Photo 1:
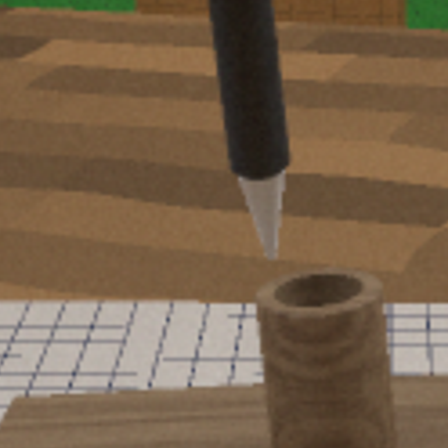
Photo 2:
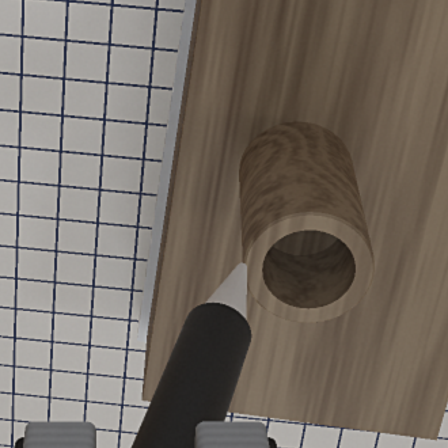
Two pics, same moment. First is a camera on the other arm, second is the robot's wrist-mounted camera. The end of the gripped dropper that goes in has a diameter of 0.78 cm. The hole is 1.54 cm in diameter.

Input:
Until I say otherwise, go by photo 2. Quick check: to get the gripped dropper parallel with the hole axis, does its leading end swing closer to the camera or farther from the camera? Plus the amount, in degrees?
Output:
2 degrees closer

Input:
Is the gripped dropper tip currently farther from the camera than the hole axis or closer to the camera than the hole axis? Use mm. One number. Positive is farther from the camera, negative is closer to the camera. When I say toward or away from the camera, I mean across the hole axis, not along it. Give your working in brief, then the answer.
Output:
Photo 2: leading end at (242, 267), hole at (308, 269)
Photo 1: leading end at (271, 256), hole at (318, 290)
Let g be the gap along the axis, d the offset away from photo 2's camera, and s the offset to the right in photo 2
s ≈ -10.6 mm
In photo 2 it looks -1.6 mm out along the axis: 0.55 g + 0.84 d + 0.04 s = -1.6
In photo 1 it looks 6.1 mm out along the axis: 0.94 g + 0.05 d + 0.35 s = 6.1
Solving: g = 10.9 mm, d = -8.5 mm
Final answer: -8.5

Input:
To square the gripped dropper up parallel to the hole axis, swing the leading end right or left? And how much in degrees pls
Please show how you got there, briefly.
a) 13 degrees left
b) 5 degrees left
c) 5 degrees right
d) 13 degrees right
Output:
Leading end at (242, 267)
30 mm back along its center line: (198, 383)
If it were straight, that would be at (247, 390)
The difference has a component of 48.6 px left
At about 7.47 px/mm, that's 48.6 / 7.47 = 6.5 mm
Its tail end leans asin(6.5 / 30) = 13° that way, so its leading end points right
Final answer: a
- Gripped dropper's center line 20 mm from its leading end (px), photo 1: (258, 149)
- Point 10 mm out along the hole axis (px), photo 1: (312, 234)
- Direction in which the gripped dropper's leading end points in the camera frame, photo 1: [0.12, 0.87, 0.48]
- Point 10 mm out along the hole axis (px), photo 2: (313, 304)
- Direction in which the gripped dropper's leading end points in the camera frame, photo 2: [0.29, -0.40, 0.87]
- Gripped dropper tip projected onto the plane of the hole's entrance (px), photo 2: (240, 230)
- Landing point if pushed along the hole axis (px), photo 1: (278, 319)

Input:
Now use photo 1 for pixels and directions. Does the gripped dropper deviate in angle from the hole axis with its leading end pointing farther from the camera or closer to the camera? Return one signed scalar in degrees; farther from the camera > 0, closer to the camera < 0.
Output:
13
